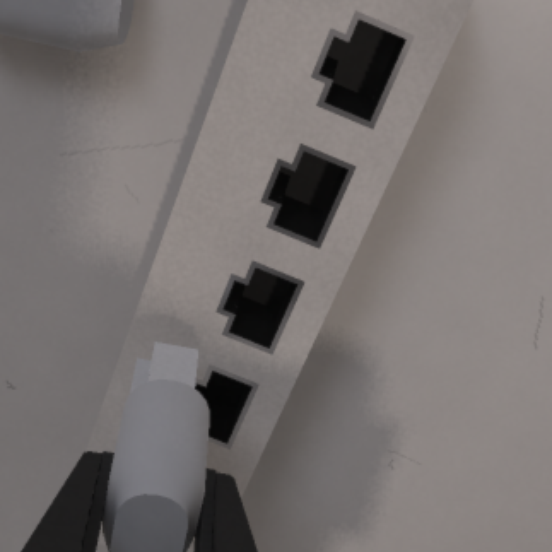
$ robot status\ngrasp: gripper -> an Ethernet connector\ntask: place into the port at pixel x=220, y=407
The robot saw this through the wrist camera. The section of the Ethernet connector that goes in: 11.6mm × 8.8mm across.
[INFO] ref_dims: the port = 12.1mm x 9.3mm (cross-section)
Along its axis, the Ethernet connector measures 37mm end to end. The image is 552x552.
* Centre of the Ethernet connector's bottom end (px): (170, 377)
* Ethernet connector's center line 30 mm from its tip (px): (153, 499)
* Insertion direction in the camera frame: [0.13, -0.45, 0.88]
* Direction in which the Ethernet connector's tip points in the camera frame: [0.00, -0.50, 0.87]
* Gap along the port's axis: 10.2 mm
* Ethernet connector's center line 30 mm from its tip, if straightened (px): (123, 488)
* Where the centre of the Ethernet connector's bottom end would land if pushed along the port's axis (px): (183, 348)

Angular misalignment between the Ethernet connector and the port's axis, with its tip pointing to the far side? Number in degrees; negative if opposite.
-1

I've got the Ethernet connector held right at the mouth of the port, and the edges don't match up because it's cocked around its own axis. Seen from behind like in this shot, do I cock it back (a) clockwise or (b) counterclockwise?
a

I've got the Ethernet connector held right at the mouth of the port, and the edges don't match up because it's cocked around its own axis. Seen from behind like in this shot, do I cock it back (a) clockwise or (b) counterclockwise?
a

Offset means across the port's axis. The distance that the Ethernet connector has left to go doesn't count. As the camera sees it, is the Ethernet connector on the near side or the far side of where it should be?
the near side

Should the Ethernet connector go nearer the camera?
No

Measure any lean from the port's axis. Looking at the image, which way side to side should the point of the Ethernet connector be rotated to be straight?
Right

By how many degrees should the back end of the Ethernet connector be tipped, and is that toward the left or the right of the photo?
8°, toward the left.
